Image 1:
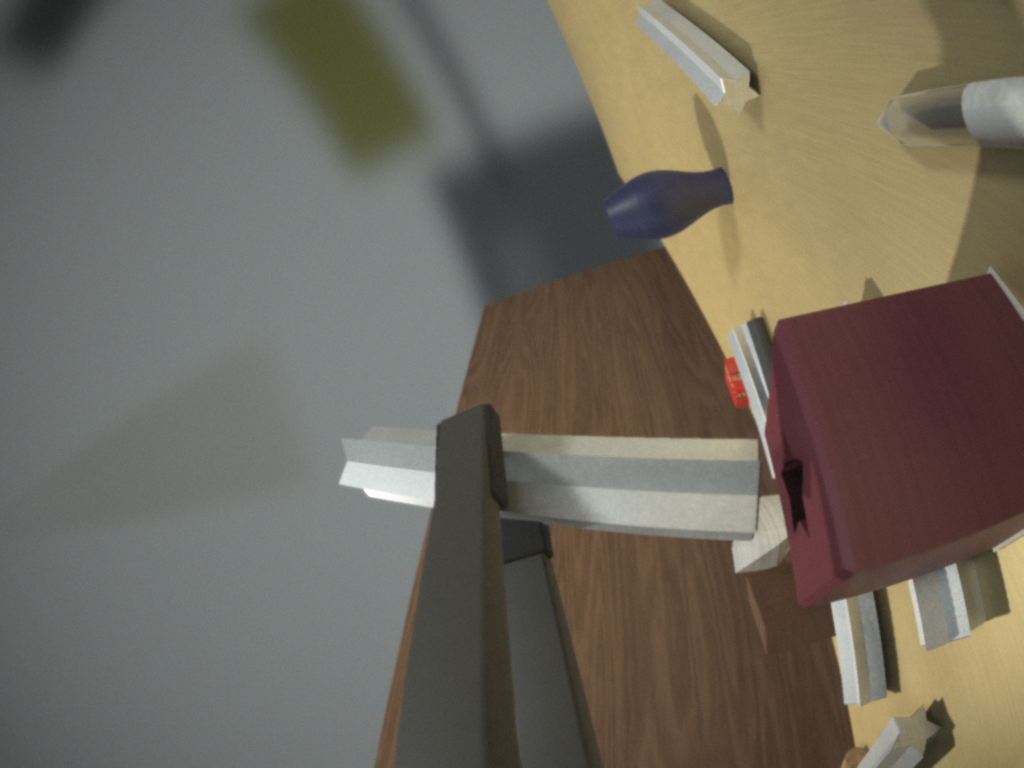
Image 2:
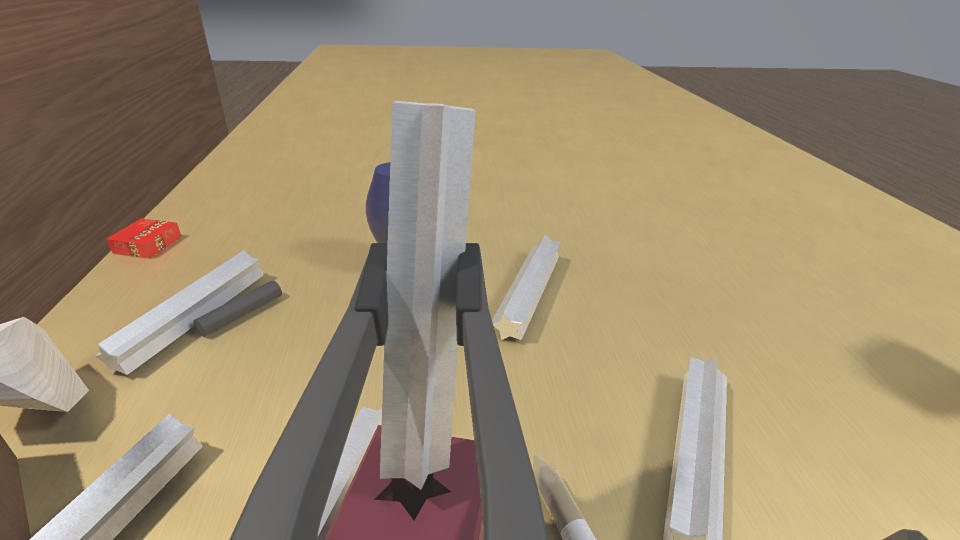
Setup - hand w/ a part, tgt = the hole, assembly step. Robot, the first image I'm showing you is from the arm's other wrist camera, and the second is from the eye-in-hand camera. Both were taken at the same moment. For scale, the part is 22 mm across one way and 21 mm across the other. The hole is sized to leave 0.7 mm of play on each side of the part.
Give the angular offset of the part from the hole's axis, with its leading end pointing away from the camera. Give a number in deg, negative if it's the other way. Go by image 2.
-12.9
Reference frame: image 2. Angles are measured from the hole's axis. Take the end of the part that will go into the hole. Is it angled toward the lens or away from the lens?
Toward the lens
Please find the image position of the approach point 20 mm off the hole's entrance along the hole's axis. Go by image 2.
[411, 440]
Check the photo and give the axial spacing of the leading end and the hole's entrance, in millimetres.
7.8 mm
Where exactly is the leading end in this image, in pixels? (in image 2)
[412, 467]
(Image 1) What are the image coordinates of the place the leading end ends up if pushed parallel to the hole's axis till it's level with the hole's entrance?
[793, 484]
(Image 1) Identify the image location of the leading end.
[758, 492]
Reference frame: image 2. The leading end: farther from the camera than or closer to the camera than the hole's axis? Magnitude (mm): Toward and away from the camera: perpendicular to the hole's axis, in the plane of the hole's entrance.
farther, 0.5 mm
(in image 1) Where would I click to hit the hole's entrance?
[793, 486]
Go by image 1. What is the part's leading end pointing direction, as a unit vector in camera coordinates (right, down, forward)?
[0.88, -0.01, -0.48]
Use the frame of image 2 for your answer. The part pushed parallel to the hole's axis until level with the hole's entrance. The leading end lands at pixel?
[413, 483]
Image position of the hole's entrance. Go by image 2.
[412, 485]
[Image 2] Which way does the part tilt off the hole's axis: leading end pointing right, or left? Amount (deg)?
left, 3.9°
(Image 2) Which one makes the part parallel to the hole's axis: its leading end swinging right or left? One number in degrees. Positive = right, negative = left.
3.9
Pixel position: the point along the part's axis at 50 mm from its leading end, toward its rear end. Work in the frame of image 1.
[539, 480]
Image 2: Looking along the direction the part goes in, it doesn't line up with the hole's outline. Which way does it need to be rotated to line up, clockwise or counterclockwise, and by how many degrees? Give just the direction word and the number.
clockwise 10.2
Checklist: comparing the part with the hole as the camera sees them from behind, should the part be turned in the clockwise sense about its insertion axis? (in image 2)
Yes
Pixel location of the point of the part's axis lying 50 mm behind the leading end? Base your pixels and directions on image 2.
[420, 320]
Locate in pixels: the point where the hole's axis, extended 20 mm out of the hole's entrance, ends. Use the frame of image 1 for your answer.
[702, 505]
